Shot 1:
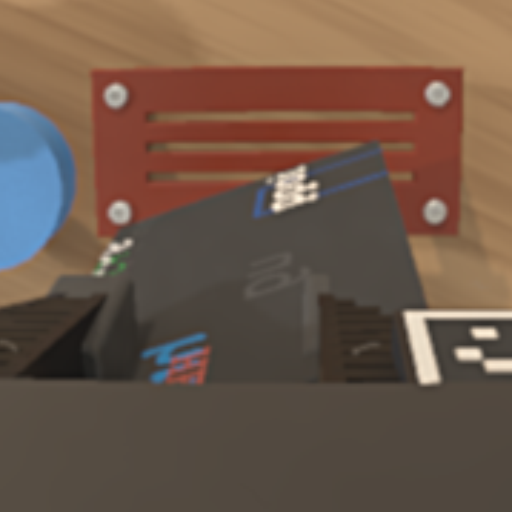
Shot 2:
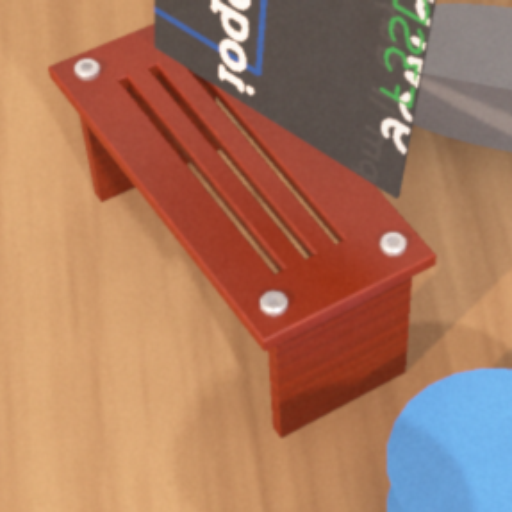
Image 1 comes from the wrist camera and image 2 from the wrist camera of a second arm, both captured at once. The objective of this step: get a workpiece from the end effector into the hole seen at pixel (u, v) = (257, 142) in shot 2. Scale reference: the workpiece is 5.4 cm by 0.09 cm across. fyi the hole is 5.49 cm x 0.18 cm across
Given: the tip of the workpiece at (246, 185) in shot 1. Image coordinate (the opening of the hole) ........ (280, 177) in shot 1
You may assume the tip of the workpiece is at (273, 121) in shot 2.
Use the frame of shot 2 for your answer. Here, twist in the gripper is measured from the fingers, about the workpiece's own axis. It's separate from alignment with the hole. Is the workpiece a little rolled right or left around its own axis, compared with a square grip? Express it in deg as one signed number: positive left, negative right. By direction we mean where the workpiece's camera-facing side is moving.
-19
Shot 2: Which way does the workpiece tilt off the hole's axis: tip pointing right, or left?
Left
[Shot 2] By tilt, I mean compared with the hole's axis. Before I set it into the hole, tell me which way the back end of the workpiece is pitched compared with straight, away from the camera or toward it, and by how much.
Away from the camera by 3°
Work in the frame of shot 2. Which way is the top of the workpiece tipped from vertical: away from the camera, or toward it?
away
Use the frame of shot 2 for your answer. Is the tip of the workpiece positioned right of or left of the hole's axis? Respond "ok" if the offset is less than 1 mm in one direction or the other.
Right
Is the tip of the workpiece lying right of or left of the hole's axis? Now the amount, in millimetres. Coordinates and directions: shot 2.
Right, 3 mm
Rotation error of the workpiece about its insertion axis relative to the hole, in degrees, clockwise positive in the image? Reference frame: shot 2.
-19
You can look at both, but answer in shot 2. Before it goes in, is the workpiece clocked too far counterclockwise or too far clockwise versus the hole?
counterclockwise
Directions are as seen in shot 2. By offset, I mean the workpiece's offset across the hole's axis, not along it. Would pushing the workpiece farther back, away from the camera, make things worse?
No
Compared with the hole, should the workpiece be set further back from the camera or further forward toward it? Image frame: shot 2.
Further back
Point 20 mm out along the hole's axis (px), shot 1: (277, 194)
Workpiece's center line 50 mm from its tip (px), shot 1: (222, 286)
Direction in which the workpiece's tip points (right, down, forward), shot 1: [0.00, -0.37, 0.93]
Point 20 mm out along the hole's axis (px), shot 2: (252, 57)
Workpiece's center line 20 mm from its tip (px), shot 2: (282, 25)
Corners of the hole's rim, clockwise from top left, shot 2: (178, 55), (186, 52), (342, 236), (334, 240)
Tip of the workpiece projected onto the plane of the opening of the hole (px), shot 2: (275, 164)
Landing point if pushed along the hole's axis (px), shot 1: (249, 177)
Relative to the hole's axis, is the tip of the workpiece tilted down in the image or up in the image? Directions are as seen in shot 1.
Up
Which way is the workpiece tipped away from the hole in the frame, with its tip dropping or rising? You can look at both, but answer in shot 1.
rising
